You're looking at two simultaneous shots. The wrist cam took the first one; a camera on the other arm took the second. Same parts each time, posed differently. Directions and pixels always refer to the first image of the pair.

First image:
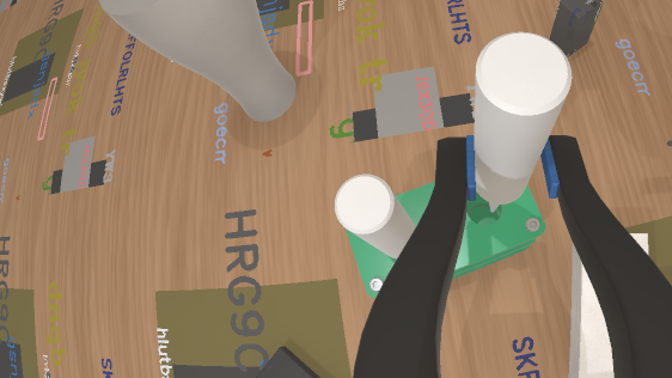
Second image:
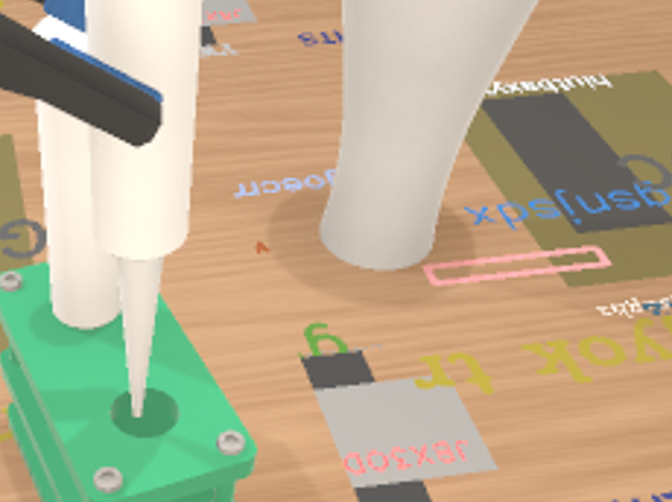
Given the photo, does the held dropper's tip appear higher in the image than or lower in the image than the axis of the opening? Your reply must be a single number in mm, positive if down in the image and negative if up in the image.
2

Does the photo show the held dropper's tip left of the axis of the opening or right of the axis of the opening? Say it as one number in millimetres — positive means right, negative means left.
3
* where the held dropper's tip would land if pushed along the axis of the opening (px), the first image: (492, 211)

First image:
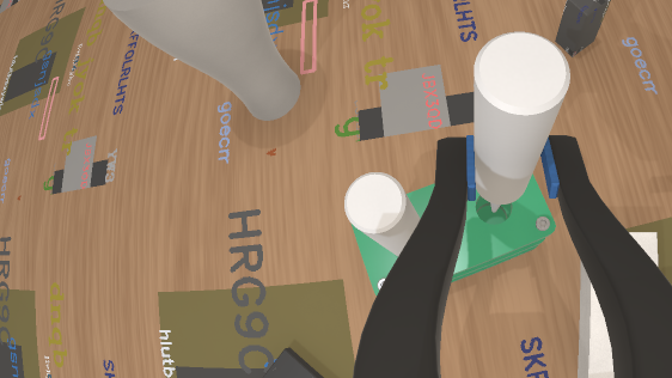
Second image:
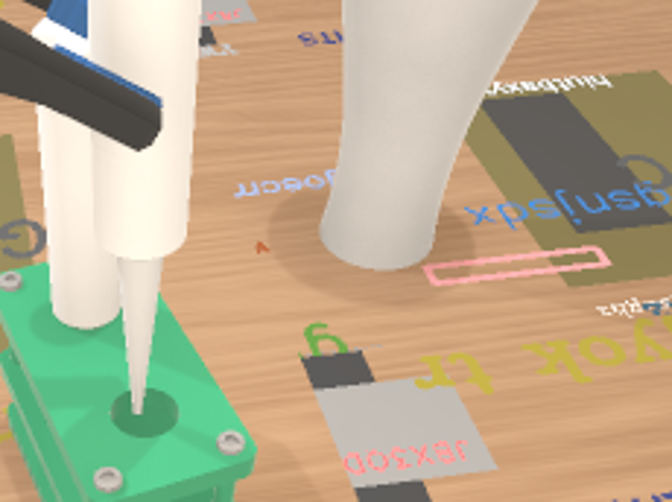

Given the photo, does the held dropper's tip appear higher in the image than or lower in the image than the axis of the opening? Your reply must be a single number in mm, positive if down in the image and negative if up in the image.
2

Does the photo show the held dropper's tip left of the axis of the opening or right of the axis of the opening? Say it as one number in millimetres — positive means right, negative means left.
0
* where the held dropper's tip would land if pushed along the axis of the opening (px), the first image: (494, 210)

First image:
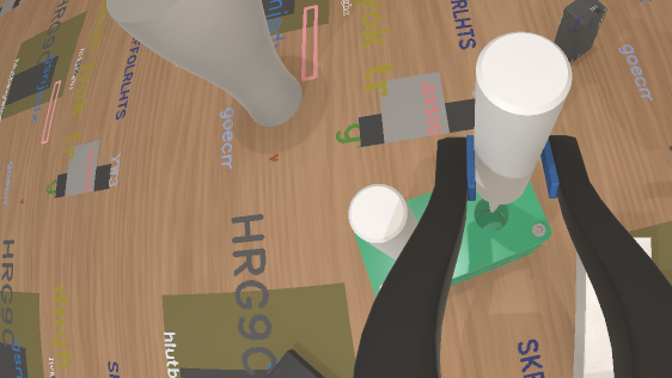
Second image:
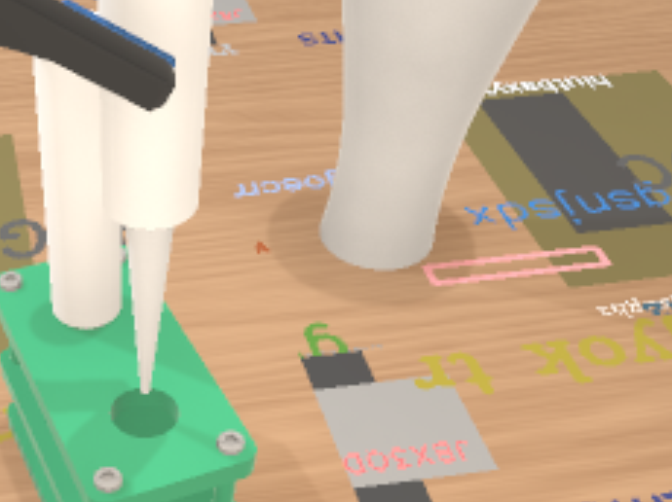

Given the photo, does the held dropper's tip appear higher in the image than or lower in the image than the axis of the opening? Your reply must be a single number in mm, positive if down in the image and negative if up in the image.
0

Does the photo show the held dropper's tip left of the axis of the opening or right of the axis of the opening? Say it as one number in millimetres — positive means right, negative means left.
0
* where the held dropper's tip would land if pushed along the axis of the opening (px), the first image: (491, 213)
